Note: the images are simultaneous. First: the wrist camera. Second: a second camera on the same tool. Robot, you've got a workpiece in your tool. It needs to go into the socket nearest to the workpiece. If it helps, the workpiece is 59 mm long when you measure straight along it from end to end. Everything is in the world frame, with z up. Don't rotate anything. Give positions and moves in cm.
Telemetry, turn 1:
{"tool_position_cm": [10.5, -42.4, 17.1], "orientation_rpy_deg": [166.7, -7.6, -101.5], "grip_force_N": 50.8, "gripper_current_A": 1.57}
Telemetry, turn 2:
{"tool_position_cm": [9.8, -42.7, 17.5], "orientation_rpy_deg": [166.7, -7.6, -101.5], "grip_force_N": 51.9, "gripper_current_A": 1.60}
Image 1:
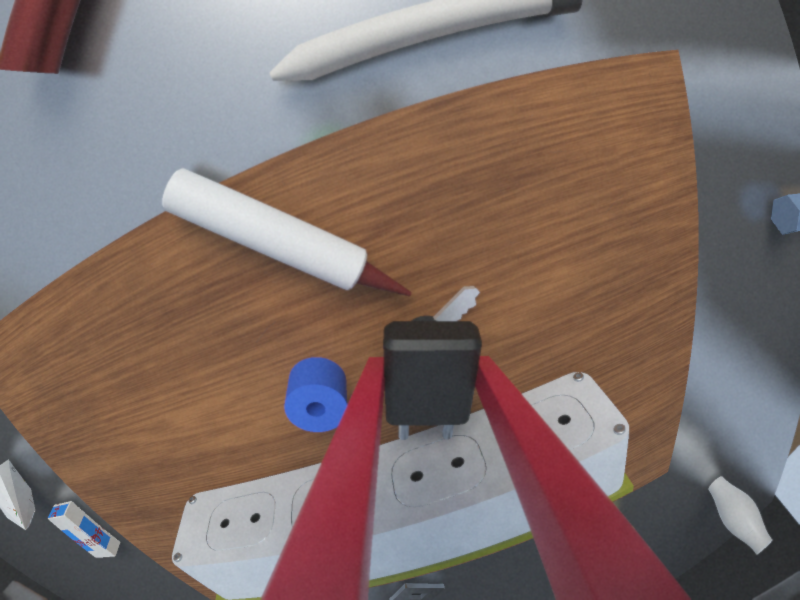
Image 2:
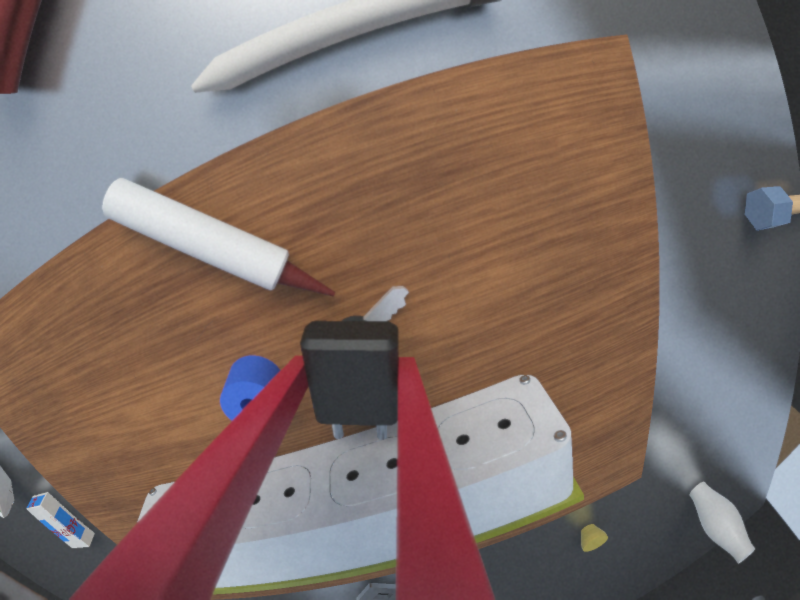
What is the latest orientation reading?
[166.7, -7.6, -101.5]
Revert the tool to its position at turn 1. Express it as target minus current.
[0.7, 0.3, -0.4]
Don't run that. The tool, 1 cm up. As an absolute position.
[9.8, -42.7, 18.5]
